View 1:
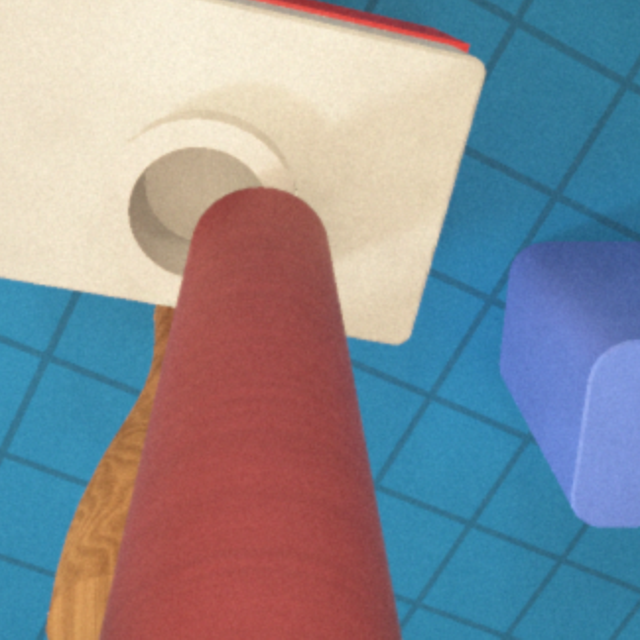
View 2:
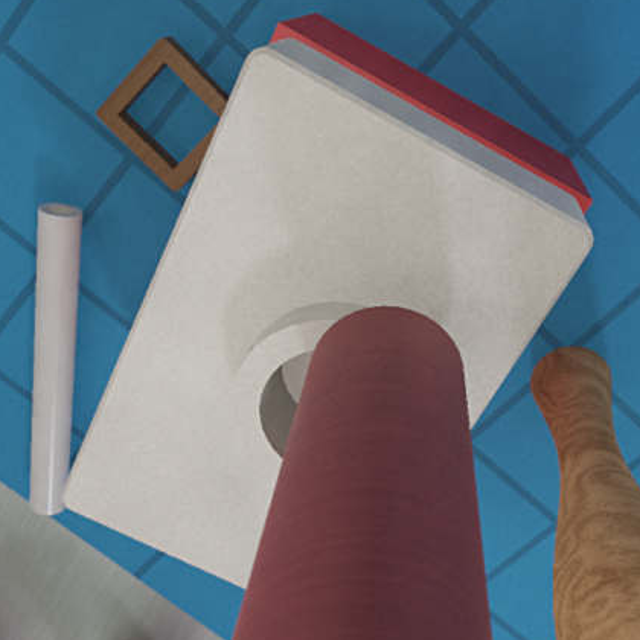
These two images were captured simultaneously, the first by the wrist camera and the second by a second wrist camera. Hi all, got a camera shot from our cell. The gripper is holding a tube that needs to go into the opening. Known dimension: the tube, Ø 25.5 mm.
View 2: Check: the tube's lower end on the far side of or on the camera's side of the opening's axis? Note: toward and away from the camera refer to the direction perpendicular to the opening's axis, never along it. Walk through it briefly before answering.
View 2: tip at (386, 378), opening at (333, 417)
View 1: tip at (260, 251), opening at (199, 214)
Let g be the gap along the axis, d the offset away from view 2's camera, and s the offset to the right in view 2
s ≈ 7.0 mm
In view 2 it looks -8.6 mm out along the axis: 0.51 g + 0.86 d - 0.04 s = -8.6
In view 1 it looks 12.5 mm across the axis (right is positive): -0.95 d + 0.32 s = 12.5
Solving: g = 1.9 mm, d = -10.8 mm
Answer: camera's side
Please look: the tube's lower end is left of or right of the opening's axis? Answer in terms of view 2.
right
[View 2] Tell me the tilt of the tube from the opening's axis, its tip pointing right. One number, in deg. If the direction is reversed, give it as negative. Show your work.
Tip at (386, 378)
50 mm back along its center line: (369, 585)
If it were straight, that would be at (345, 582)
The difference has a component of 24.0 px right
At about 9.18 px/mm, that's 24.0 / 9.18 = 2.6 mm
Its tail end leans asin(2.6 / 50) = 3° that way, so its tip points left
Answer: -3
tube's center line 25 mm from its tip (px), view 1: (258, 320)
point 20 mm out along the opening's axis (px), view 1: (187, 256)
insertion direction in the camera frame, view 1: [-0.07, -0.29, 0.95]
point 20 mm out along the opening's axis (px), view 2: (313, 482)
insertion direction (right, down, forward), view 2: [0.06, -0.41, 0.91]
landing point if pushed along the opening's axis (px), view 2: (387, 372)
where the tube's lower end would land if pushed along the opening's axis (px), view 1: (260, 247)
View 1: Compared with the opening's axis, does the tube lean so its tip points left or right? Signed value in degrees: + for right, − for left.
-1
